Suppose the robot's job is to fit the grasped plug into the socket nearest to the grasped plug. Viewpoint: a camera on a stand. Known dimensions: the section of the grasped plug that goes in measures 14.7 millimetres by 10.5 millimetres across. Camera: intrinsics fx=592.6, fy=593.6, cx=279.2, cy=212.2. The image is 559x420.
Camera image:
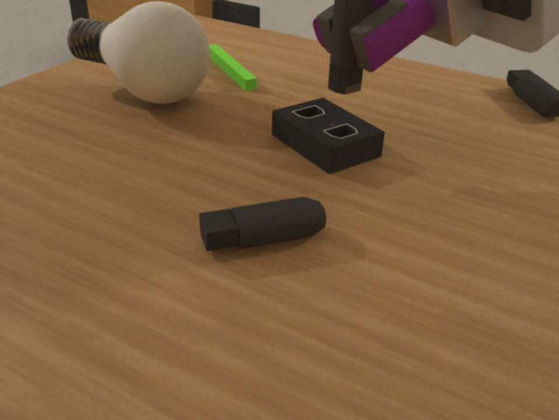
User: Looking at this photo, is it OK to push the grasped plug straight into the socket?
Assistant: Yes. It's lined up and straight, so push it straight in.
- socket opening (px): (342, 131)
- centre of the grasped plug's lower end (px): (346, 89)
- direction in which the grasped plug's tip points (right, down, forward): [-0.02, 0.83, 0.56]
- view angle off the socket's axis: 64 degrees
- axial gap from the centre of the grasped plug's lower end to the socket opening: 23.1 mm
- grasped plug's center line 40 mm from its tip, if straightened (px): (353, 6)
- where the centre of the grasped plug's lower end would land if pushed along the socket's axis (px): (342, 131)
